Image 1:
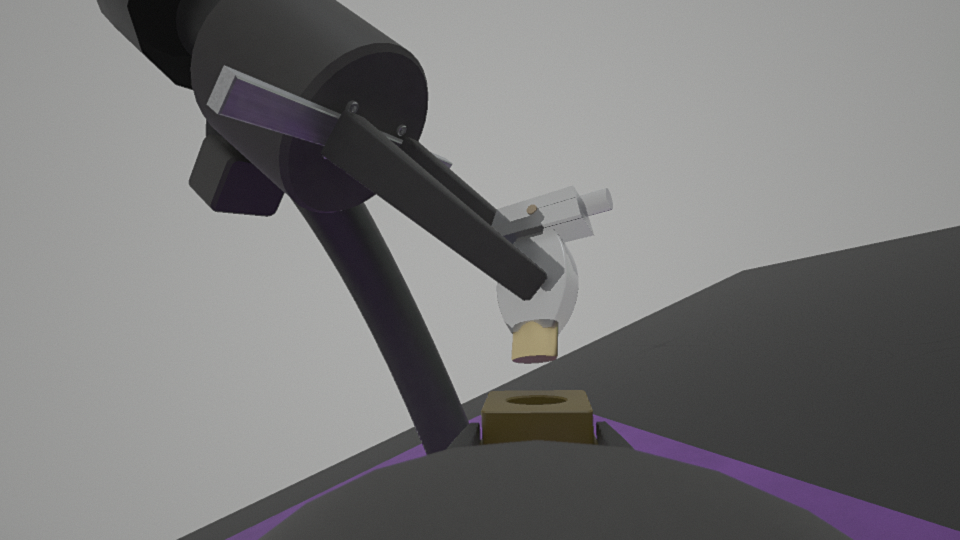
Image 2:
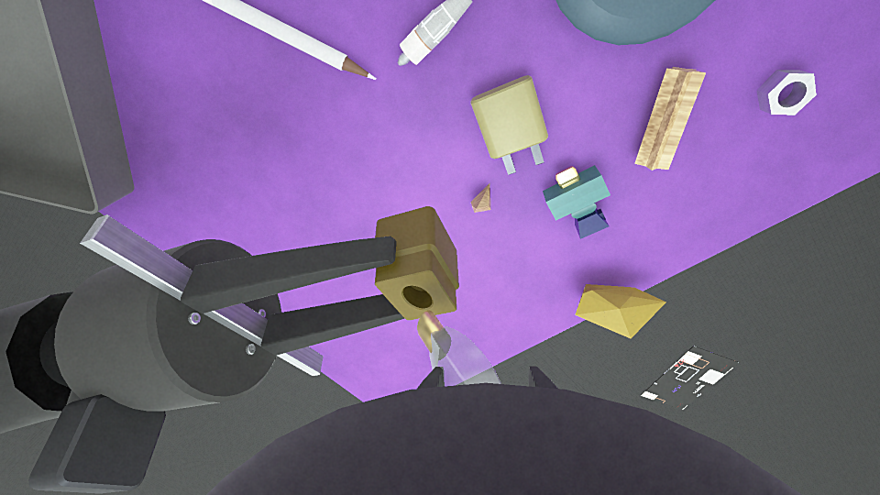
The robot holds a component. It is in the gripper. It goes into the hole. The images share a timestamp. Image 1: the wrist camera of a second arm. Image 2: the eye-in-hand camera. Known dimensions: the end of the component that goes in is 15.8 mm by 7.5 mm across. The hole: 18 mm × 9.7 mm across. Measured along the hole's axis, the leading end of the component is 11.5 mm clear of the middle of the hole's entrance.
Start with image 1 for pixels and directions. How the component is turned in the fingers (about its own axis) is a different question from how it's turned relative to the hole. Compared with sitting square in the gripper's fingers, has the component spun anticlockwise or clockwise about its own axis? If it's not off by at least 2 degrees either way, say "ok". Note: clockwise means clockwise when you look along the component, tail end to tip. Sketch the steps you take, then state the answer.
Across its tip, its midline runs from [513, 361] to [555, 357]
Square in the fingers, that would run from [511, 360] to [557, 358]
So it's rolled about 11° clockwise
So: clockwise
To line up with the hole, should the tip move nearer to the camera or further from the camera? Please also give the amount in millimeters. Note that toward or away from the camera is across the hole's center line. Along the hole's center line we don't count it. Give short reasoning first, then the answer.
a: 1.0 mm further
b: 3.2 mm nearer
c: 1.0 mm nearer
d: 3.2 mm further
Image 1: tip at [533, 359], hole at [536, 399]
Image 2: tip at [425, 323], hole at [417, 298]
Let g be the gap along the axis, d the offset away from image 1's camera, and s the offset to the right in image 1
s ≈ -0.1 mm
In image 1 it looks 12.0 mm out along the axis: 0.96 g + 0.27 d = 12.0
In image 2 it looks 2.9 mm across the axis (right is positive): 0.92 d + 0.4 s = 2.9
Solving: g = 11.6 mm, d = 3.2 mm
So: b
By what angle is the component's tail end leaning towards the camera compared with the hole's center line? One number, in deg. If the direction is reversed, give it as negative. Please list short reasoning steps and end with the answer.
If it were straight, the component would be seen about 79° from end-on
It's seen about 109° from end-on
Its tail end leans 109 - 79 = 30° further from the camera, so its tip points nearer to the camera
So: -30
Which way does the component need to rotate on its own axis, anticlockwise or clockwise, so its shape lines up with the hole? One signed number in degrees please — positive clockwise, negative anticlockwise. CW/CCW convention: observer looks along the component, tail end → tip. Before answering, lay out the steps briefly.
Across its tip, its midline runs from [513, 361] to [555, 357]
Matched to the hole, that would run from [510, 358] to [557, 360]
So it's rolled about 26° clockwise
So: -26
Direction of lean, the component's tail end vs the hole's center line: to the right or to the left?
right
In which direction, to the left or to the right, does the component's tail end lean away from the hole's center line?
right
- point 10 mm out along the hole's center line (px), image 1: [534, 366]
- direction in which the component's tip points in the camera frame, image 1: [-0.10, 0.86, -0.50]
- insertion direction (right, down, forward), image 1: [0.04, 1.00, -0.02]
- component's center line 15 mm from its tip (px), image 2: [446, 354]
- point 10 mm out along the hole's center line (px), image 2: [417, 321]
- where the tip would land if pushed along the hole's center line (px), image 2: [425, 296]
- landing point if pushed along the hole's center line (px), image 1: [535, 396]
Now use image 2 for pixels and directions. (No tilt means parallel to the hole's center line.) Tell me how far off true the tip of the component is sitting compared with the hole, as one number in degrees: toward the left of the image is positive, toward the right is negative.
29°
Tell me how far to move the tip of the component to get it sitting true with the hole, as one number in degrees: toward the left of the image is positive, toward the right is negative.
-29°
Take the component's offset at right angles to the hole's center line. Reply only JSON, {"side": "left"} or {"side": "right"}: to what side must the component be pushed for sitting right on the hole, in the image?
{"side": "left"}
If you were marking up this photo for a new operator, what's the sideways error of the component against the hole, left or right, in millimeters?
Right, 3.0 mm
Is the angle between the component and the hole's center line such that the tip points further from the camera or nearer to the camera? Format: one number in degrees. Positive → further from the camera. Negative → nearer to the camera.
8
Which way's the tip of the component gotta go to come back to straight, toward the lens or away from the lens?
Toward
